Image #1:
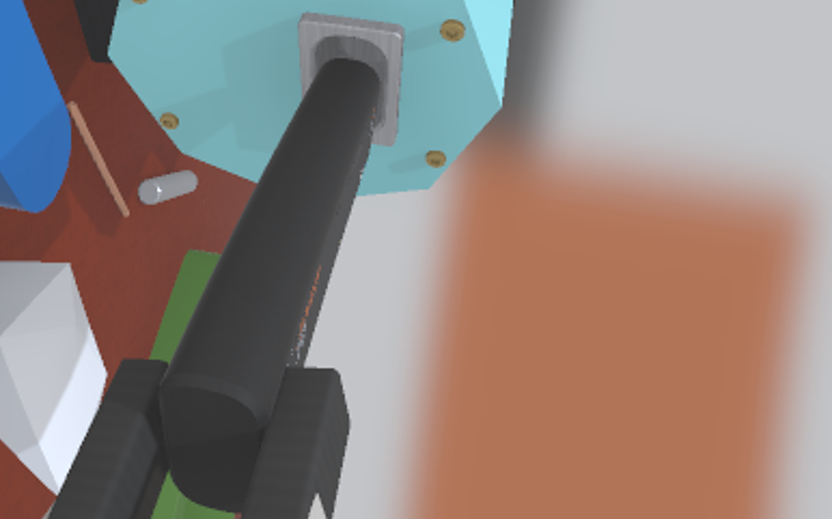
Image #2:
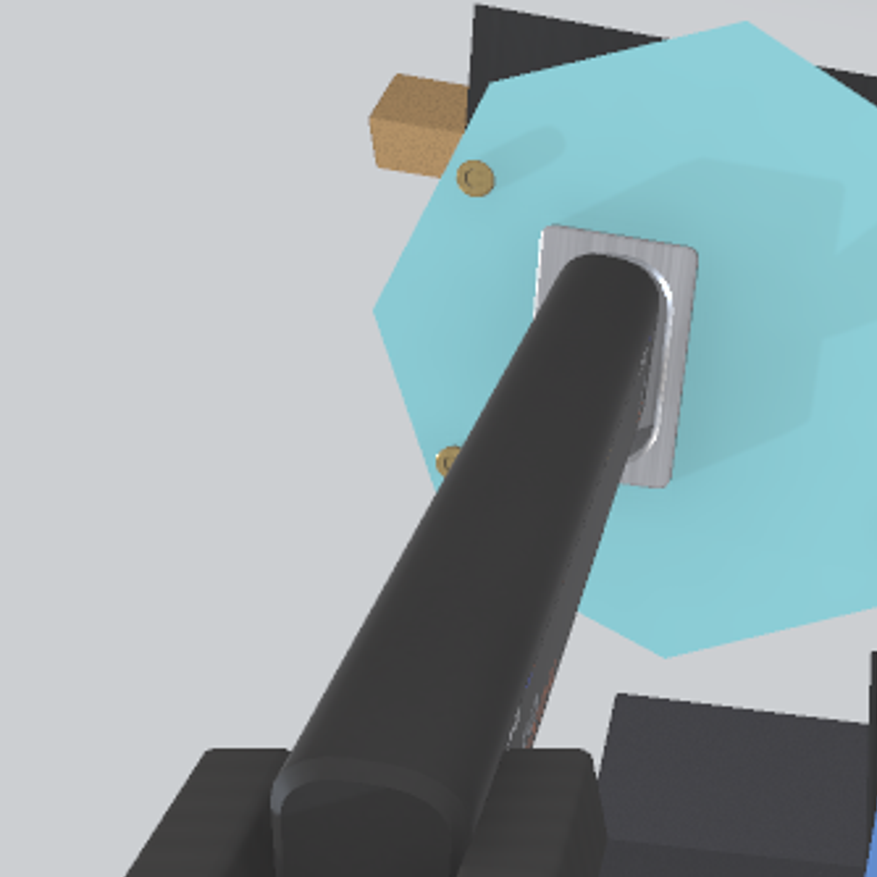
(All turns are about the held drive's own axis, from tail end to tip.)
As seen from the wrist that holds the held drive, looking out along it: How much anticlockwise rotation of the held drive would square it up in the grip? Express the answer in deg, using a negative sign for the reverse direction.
13.8
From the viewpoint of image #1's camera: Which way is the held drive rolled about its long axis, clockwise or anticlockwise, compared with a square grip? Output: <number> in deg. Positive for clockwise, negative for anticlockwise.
13.8
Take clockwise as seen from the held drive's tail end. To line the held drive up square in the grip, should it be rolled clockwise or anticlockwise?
anticlockwise
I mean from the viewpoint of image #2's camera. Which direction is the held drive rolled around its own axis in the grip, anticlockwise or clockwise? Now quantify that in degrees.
clockwise, 13.8°
